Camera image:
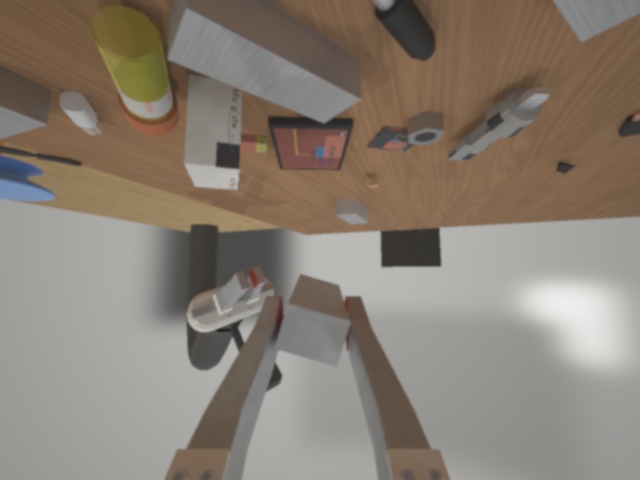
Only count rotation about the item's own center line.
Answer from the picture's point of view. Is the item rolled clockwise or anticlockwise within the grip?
Clockwise

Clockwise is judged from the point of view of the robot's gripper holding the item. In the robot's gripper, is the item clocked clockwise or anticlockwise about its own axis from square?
Clockwise
